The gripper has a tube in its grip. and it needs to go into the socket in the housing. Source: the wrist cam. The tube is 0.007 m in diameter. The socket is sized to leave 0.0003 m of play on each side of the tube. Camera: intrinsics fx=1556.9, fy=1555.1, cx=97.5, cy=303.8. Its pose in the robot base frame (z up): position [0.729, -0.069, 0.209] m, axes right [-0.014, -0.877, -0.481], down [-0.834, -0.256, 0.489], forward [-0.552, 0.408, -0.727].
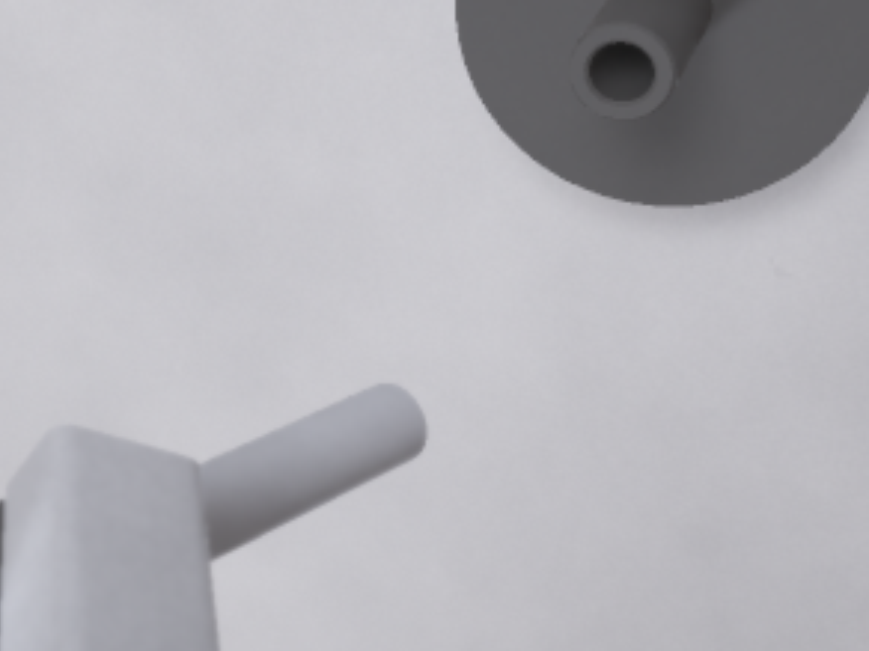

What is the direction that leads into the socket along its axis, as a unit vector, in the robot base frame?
[0.00, 0.00, -1.00]
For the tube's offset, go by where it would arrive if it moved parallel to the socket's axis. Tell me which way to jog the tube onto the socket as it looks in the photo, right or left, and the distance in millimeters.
Right, 1.2 millimeters
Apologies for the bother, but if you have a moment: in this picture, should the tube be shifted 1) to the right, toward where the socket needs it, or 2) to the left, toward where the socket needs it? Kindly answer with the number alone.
1
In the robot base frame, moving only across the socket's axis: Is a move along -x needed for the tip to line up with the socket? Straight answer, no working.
no
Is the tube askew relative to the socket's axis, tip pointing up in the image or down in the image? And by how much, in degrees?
down, 8°
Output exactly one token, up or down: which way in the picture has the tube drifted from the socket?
down
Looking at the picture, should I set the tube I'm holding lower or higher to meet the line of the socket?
higher
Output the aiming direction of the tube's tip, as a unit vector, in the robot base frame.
[-0.15, -0.33, -0.93]
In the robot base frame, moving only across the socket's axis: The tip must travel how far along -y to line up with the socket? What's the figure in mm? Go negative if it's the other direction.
1.2
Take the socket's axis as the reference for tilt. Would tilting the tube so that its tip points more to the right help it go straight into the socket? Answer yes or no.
no
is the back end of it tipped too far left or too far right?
left
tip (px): (393, 422)
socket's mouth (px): (620, 73)
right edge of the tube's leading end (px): (426, 439)
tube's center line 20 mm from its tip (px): (231, 500)
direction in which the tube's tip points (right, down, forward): [0.74, -0.25, 0.62]
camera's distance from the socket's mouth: 19.7 cm
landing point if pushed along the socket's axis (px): (608, 80)
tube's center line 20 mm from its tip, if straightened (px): (302, 566)
